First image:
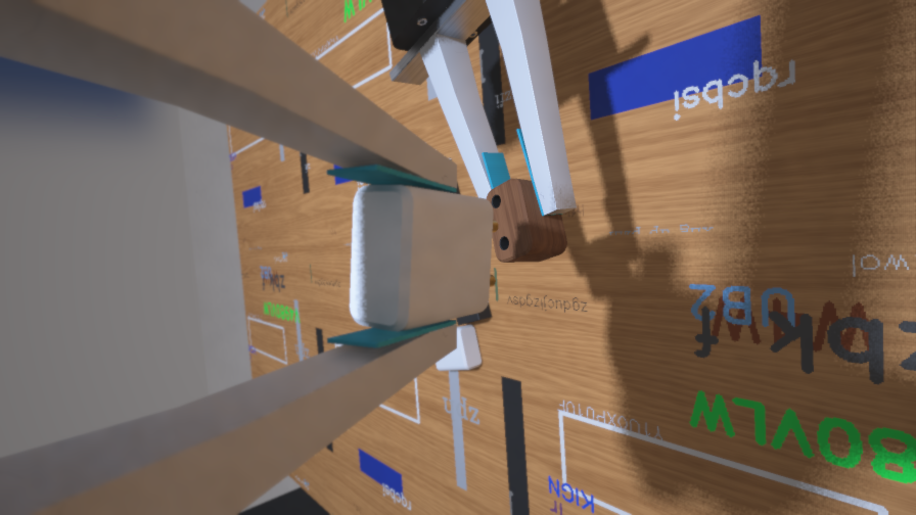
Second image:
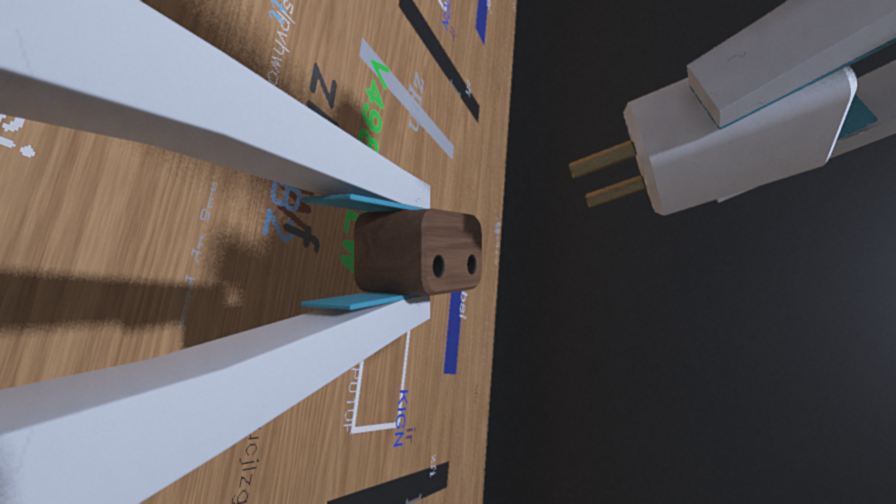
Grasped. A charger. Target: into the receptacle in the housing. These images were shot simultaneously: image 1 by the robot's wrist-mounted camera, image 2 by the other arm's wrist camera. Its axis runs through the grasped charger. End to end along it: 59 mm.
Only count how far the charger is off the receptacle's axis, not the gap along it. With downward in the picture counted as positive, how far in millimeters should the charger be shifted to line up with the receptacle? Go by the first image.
-12.2 mm

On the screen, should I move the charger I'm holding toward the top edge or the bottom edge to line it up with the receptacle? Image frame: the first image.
top

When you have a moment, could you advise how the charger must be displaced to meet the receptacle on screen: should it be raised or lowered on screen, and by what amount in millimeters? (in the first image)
Raised, 12.2 mm

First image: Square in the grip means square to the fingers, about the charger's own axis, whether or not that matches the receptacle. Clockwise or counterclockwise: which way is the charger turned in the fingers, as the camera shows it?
clockwise

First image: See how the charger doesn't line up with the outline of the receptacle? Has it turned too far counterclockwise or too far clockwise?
clockwise

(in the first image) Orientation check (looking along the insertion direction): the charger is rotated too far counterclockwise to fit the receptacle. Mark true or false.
False

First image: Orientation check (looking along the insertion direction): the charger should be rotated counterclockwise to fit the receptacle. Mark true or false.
True

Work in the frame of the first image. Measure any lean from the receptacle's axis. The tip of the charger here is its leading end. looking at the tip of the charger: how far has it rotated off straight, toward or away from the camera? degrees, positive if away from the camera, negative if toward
+18.5°

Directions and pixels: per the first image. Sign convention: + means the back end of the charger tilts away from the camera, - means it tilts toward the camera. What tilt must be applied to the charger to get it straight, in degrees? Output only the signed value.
+18.5

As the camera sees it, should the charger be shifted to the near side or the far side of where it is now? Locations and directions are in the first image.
the far side

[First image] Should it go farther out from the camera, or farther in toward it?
Farther out from the camera, 27.4 mm.

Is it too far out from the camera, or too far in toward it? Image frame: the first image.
Too far in toward the camera, 27.4 mm.
